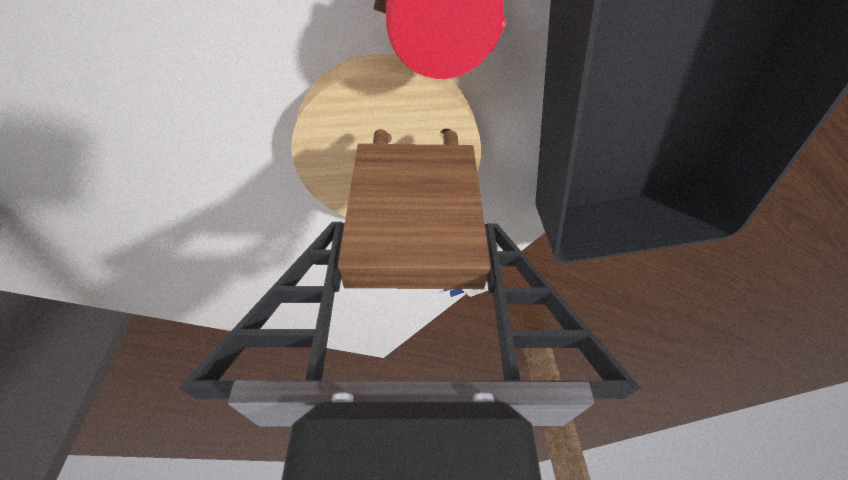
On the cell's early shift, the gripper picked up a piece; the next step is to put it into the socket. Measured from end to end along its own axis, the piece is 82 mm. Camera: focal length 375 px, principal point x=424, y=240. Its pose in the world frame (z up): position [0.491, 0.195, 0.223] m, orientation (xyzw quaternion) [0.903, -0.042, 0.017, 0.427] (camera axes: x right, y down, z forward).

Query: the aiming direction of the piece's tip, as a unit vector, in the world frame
[0.06, 0.02, -1.00]
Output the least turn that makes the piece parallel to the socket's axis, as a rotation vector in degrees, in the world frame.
[-1, 3, 0]
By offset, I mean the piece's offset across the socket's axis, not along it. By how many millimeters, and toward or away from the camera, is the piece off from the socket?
15.0 mm toward the camera.
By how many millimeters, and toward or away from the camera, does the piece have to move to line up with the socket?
15.0 mm away from the camera.
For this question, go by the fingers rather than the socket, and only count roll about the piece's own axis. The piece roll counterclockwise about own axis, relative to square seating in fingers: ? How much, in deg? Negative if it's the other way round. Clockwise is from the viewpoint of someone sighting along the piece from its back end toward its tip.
0
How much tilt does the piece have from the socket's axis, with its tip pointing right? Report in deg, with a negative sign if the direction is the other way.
3
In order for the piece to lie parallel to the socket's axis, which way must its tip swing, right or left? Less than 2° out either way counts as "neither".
left
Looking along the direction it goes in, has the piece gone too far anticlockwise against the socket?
No
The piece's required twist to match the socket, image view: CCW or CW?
CCW
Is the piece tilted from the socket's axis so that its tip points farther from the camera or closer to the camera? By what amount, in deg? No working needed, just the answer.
1° closer
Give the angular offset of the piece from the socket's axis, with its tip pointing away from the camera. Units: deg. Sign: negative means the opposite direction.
-1
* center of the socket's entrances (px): x=415, y=136
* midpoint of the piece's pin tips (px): x=415, y=135
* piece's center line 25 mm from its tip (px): x=415, y=169
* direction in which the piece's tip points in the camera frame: [-0.01, -0.79, 0.62]
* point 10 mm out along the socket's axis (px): x=416, y=147
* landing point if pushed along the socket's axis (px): x=413, y=111
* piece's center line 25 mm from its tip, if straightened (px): x=418, y=168
